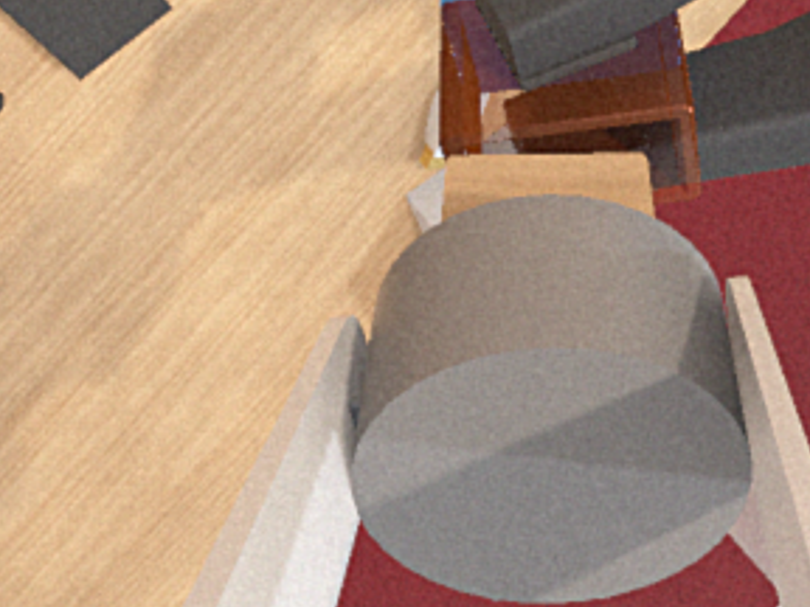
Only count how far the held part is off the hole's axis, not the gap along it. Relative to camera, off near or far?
Near
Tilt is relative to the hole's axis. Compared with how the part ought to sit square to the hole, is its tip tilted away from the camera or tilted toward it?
Away from the camera
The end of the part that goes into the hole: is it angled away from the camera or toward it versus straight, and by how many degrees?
Away from the camera, 15°
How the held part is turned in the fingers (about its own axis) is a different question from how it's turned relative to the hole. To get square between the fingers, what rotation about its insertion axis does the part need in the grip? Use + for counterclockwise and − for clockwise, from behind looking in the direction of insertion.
6°
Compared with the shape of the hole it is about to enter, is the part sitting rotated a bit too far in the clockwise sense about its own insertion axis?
Yes
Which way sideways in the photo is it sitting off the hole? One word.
left
